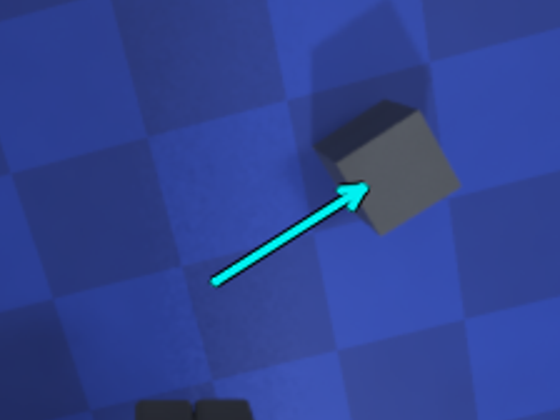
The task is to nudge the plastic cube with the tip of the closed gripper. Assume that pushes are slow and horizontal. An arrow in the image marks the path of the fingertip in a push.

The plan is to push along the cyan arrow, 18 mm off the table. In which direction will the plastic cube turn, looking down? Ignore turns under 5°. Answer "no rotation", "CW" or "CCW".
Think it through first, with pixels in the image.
The push goes from (214, 281) to (363, 188).
In the image, it goes mostly right.
The center of mass is at (382, 165). Projected to the push's height, it's at (392, 171).
The push's line passes through the center of mass.
Pushing right, through the center of mass, slides it with almost no turn.
Answer: no rotation
